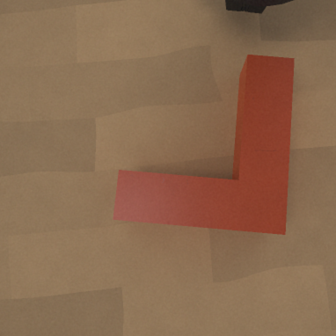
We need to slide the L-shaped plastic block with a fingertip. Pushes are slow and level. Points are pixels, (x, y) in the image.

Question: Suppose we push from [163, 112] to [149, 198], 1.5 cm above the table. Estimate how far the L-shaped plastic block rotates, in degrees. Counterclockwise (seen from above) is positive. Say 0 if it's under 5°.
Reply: 18
